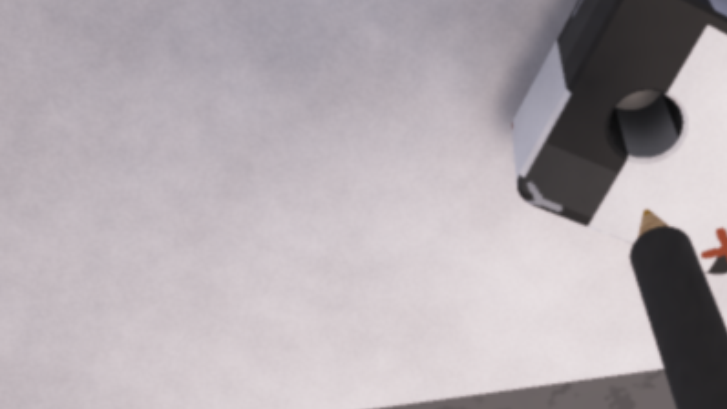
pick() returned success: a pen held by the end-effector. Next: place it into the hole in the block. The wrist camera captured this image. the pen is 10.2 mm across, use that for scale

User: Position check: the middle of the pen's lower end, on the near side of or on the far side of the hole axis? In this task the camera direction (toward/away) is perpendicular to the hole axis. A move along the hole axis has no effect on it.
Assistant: Near side
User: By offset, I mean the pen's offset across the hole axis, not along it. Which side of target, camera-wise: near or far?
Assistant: Near.
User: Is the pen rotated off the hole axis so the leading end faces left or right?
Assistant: Left
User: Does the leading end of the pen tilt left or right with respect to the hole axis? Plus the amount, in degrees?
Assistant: Left, 2°
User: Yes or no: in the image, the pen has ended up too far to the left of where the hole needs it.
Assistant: Yes
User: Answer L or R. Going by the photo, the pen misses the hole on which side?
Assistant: L
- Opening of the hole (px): (647, 126)
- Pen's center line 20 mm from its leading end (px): (670, 278)
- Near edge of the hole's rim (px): (637, 94)
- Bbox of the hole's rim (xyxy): [609, 92, 684, 160]
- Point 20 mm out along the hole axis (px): (662, 176)
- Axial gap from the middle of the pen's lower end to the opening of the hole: 34.4 mm
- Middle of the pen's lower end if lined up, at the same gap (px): (675, 217)
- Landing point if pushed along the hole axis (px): (621, 121)
